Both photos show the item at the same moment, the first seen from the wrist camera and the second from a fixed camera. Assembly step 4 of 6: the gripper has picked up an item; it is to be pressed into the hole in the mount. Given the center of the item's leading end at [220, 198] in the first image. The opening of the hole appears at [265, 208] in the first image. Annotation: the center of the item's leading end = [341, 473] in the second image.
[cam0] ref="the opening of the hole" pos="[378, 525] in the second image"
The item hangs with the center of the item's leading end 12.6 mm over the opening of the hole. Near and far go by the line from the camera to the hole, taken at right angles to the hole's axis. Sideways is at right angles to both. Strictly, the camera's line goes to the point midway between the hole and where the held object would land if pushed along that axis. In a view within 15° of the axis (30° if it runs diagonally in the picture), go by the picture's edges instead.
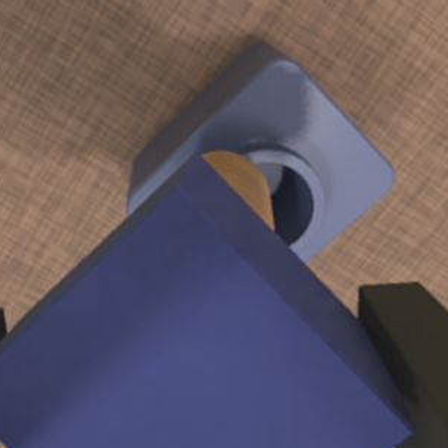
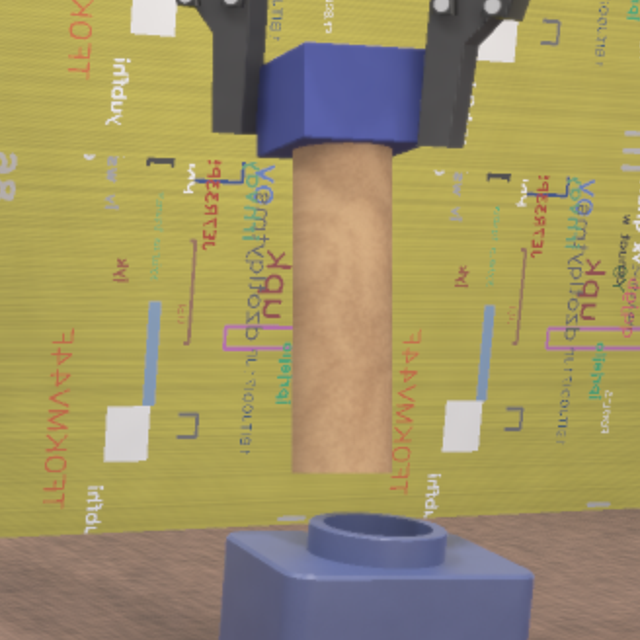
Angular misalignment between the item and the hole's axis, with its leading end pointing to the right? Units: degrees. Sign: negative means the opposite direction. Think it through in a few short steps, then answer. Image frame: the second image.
Leading end at [341, 473]
50 mm back along its center line: [342, 309]
If it were straight, that would be at [355, 309]
The difference has a component of 13.5 px to the left
At about 3.33 px/mm, that's 13.5 / 3.33 = 4.1 mm
Its back end leans asin(4.1 / 50) = 5° that way, so its leading end points to the right
Answer: 5

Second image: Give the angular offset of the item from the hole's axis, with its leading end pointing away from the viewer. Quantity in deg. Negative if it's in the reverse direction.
-10

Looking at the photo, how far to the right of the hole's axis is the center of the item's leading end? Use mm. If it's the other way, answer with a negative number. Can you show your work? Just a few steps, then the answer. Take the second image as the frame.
Leading end at [341, 473], hole at [378, 525]
Gap along the axis ≈ 12.6 mm
Pushed straight in, it lands at [338, 513]
Its miss has a component of 40.5 px to the left
Scale that way ≈ 3.34 px/mm
Offset = 40.5 / 3.34 = 12.1 mm
Answer: -12.1

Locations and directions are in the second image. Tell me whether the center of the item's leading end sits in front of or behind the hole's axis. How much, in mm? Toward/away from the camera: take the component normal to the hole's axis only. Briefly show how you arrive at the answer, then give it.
The second image: leading end at [341, 473], hole at [378, 525]
The first image: leading end at [220, 198], hole at [265, 208]
Let g be the gap along the axis, d the offset away from the second image's camera, and s the offset to the right in the second image
s ≈ -12.1 mm
In the second image it looks 14.8 mm out along the axis: 0.98 g + 0.18 d = 14.8
In the first image it looks -8.3 mm out along the axis: 0.38 g - 0.92 d + 0.06 s = -8.3
Solving: g = 12.6 mm, d = 13.5 mm
Answer: Behind, 13.5 mm

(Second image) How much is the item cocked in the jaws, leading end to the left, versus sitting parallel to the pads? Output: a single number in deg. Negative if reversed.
-7
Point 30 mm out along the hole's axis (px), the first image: [281, 244]
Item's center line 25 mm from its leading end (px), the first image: [216, 217]
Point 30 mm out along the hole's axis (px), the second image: [386, 426]
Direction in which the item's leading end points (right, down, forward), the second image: [0.00, 1.00, 0.00]
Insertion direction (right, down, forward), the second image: [-0.06, 0.98, 0.17]
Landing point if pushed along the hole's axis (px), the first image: [217, 186]
